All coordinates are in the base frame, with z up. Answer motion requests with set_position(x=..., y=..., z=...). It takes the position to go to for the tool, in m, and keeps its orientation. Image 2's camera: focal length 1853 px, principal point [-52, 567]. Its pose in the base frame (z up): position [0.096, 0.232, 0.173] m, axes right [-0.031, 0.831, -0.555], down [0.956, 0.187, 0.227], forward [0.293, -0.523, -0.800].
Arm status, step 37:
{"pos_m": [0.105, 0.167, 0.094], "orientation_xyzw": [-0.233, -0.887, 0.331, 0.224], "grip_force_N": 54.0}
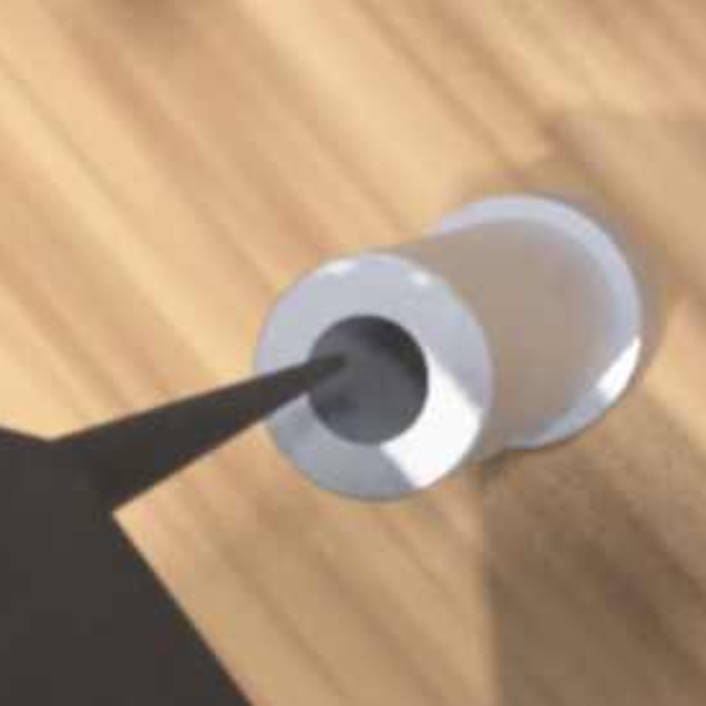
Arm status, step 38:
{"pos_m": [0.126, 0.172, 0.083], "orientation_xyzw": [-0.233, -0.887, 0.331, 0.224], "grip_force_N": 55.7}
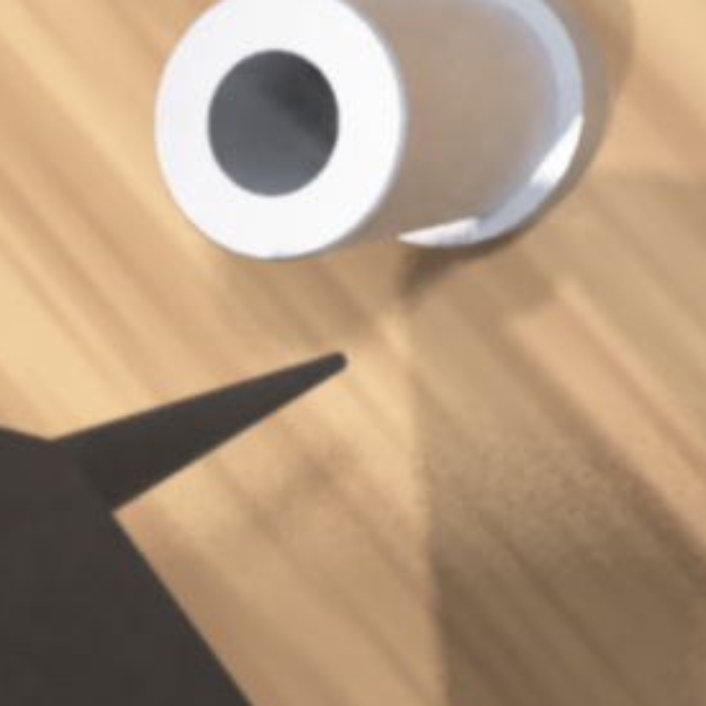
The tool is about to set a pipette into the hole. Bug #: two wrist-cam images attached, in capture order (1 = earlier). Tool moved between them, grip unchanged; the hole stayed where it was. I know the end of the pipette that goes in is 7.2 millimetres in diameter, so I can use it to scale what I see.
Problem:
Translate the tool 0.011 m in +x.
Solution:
set_position(x=0.137, y=0.172, z=0.083)

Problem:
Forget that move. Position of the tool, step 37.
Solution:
[0.105, 0.167, 0.094]
